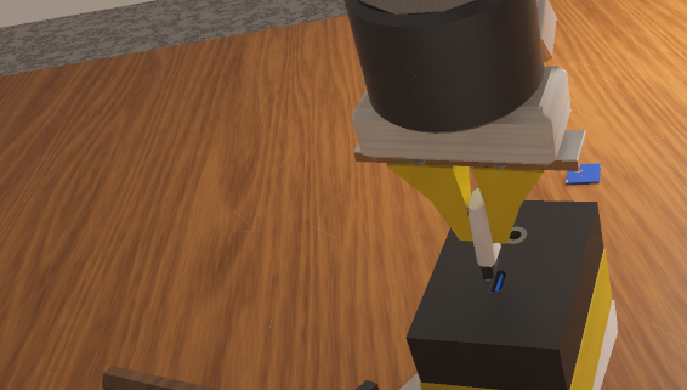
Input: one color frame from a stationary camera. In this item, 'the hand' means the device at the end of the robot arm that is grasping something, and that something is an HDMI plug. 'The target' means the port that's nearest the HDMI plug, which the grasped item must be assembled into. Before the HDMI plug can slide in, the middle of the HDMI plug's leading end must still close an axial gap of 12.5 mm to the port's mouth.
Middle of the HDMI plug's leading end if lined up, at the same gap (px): (494, 262)
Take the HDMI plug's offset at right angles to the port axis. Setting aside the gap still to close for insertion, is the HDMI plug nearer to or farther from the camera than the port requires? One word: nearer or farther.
nearer
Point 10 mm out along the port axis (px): (495, 265)
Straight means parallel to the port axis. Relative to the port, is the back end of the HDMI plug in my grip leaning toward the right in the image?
Yes
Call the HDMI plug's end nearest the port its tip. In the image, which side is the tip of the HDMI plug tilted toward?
Left
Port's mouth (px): (499, 281)
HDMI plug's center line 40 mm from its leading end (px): (479, 203)
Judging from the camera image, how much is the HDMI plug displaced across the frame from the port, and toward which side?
2.0 mm toward the left
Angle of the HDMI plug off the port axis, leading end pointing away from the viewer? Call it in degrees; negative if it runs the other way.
+2
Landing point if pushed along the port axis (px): (496, 288)
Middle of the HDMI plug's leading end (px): (491, 269)
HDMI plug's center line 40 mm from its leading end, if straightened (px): (475, 203)
